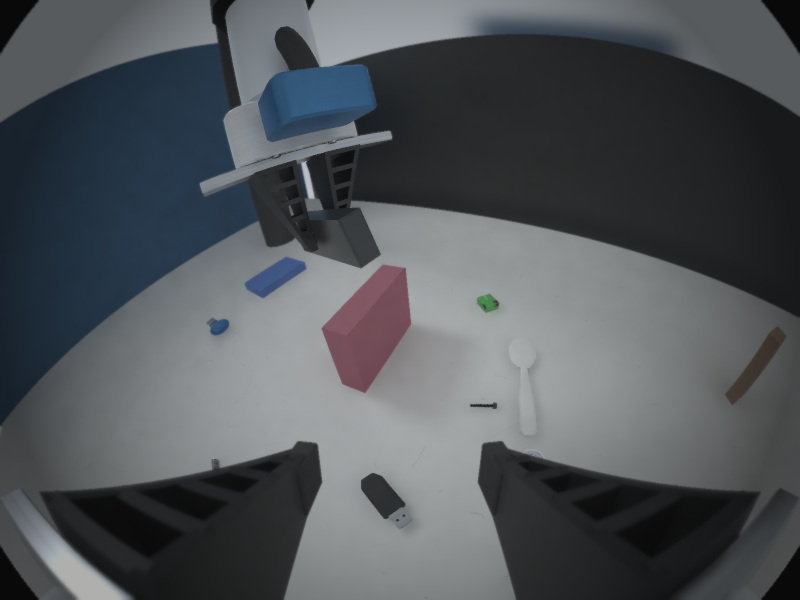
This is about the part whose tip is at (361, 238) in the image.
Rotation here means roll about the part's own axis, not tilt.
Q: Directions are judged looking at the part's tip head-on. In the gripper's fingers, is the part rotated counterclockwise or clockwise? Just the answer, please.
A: Counterclockwise
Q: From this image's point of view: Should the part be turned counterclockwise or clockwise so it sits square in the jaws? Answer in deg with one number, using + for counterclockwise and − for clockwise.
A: -10
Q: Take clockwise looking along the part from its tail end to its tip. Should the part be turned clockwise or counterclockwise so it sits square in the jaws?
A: Counterclockwise
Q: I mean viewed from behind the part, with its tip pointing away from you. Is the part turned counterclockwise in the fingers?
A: No
